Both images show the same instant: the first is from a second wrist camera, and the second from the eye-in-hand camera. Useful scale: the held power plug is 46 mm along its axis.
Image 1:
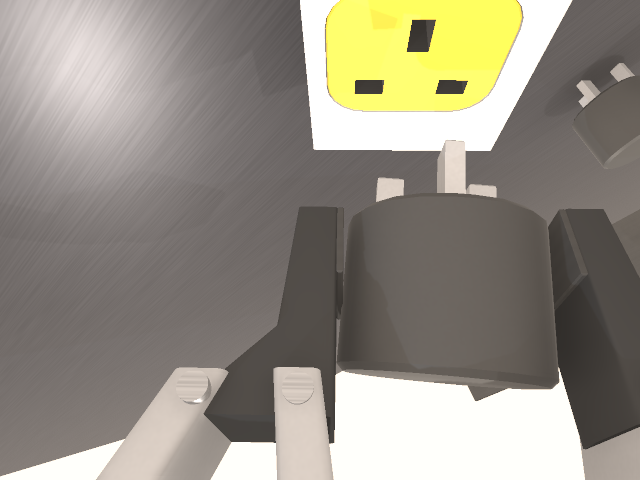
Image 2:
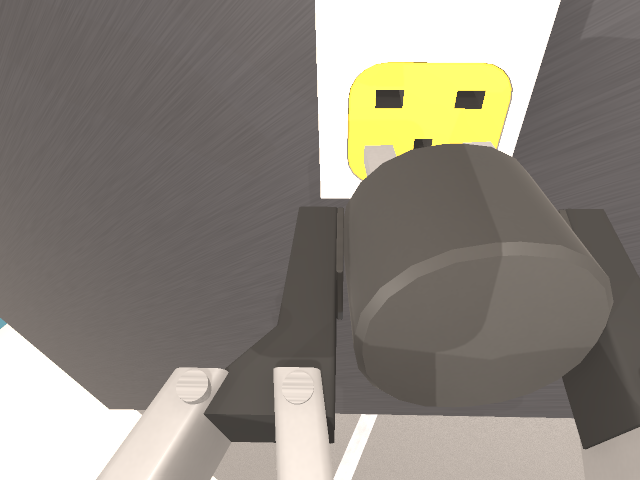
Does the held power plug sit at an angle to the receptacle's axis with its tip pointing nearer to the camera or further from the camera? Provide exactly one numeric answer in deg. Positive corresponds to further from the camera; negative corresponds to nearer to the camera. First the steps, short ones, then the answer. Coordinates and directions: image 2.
If it were straight, the held power plug would be seen about 38° from end-on
It's seen about 35° from end-on
Its tail end leans 38 - 35 = 3° nearer to the camera, so its tip points further from the camera
So: +3

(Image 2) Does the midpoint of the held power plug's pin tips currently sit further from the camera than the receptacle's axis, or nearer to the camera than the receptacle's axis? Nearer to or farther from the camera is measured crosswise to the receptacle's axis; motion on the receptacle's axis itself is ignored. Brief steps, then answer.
Image 2: tip at [421, 186], receptacle at [424, 130]
Image 1: tip at [443, 165], receptacle at [415, 60]
Let g be the gap along the axis, d the offset away from image 2's camera, and s the offset to the right in image 2
s ≈ -4.1 mm
In image 2 it looks 12.4 mm out along the axis: 0.51 g + 0.86 d + 0.02 s = 12.4
In image 1 it looks 23.1 mm out along the axis: 0.72 g - 0.69 d + 0.08 s = 23.1
Solving: g = 29.6 mm, d = -3.0 mm
So: Nearer

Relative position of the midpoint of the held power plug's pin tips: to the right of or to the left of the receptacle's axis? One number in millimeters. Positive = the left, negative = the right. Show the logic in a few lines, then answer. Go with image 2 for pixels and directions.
Tip at [421, 186], receptacle at [424, 130]
Gap along the axis ≈ 29.5 mm
Pushed straight in, it lands at [408, 125]
Its miss has a component of 14.5 px to the left
Scale that way ≈ 3.56 px/mm
Offset = 14.5 / 3.56 = 4.1 mm
So: +4.1

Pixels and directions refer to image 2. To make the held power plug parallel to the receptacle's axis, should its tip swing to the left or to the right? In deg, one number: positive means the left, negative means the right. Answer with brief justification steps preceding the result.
Tip at [421, 186]
30 mm back along its center line: [454, 272]
If it were straight, that would be at [440, 281]
The difference has a component of 15.3 px to the right
At about 5.46 px/mm, that's 15.3 / 5.46 = 2.8 mm
Its tail end leans asin(2.8 / 30) = 5° that way, so its tip points to the left
So: -5
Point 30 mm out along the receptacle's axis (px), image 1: [423, 163]
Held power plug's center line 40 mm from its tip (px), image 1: [441, 347]
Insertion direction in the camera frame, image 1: [0.02, -0.92, 0.40]
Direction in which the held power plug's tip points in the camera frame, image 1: [0.09, -0.94, 0.33]
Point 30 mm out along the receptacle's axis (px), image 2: [441, 193]
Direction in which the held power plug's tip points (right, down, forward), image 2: [-0.05, -0.62, 0.78]
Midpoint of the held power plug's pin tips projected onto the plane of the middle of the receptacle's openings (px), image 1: [433, 65]

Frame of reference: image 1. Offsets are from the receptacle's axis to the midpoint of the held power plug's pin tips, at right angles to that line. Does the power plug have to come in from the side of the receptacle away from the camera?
Yes

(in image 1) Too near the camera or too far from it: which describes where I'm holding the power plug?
Too far from it.

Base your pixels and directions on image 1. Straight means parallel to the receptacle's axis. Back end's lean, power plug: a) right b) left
b

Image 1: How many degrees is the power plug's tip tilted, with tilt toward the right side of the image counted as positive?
5°
